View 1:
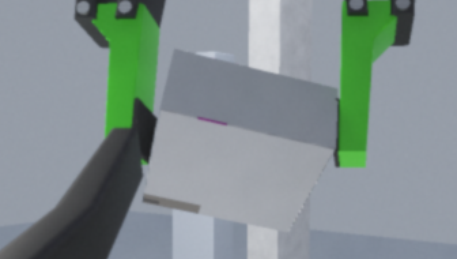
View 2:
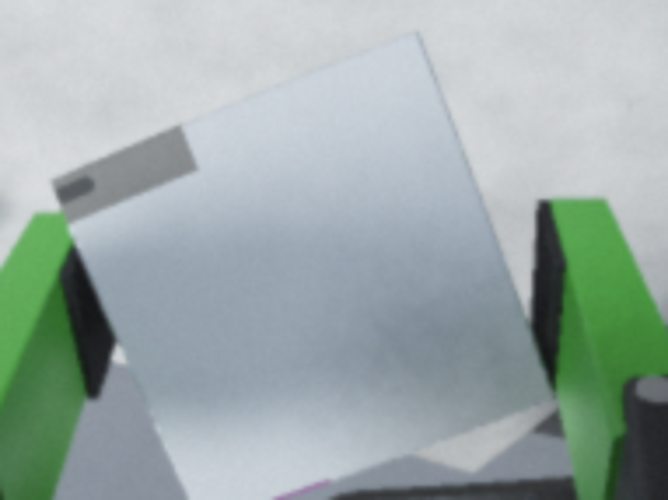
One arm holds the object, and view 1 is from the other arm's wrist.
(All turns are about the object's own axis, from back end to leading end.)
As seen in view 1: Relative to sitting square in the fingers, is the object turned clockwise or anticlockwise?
Clockwise

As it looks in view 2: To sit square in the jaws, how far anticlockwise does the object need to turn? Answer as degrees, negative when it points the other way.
-20

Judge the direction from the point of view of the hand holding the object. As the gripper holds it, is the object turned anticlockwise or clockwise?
Anticlockwise
